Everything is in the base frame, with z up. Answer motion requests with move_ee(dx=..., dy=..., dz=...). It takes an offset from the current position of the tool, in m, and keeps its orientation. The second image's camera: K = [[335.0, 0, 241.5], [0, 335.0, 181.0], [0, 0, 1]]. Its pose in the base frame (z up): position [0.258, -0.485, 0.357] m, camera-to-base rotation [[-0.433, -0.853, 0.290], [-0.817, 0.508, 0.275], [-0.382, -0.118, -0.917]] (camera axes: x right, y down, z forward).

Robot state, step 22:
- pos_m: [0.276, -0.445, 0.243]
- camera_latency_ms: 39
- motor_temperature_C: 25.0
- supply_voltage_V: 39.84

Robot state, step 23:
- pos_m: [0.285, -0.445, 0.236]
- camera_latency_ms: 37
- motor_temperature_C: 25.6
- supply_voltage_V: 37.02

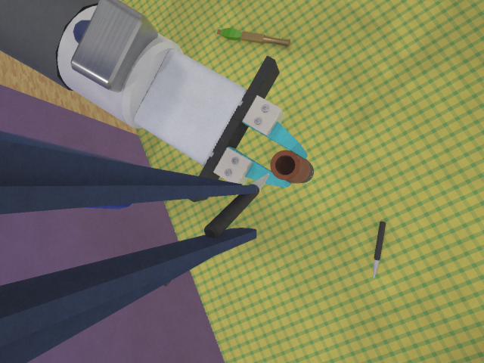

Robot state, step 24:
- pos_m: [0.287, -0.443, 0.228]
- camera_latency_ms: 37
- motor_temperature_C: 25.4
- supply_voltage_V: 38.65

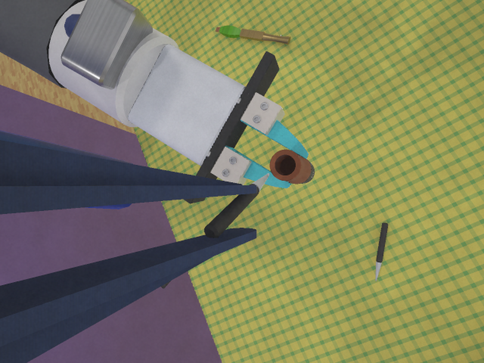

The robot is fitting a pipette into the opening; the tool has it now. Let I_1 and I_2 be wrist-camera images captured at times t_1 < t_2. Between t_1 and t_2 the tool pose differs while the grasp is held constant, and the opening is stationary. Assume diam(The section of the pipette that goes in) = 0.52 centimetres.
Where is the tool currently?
[0.287, -0.443, 0.228]

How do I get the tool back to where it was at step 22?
move_ee(dx=-0.011, dy=-0.002, dz=0.015)
